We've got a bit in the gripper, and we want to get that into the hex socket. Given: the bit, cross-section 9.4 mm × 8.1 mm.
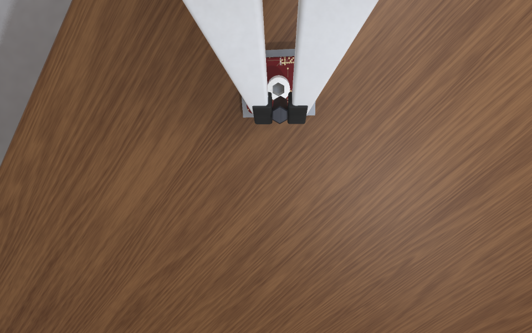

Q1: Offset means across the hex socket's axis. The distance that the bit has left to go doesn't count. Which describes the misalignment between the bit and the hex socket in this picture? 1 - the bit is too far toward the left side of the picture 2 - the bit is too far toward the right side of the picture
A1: 2

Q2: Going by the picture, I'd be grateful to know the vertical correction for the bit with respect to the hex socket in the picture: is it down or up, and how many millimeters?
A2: Up, 3 mm

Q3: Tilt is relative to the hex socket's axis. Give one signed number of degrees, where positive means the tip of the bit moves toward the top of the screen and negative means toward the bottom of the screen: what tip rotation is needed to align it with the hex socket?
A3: 3
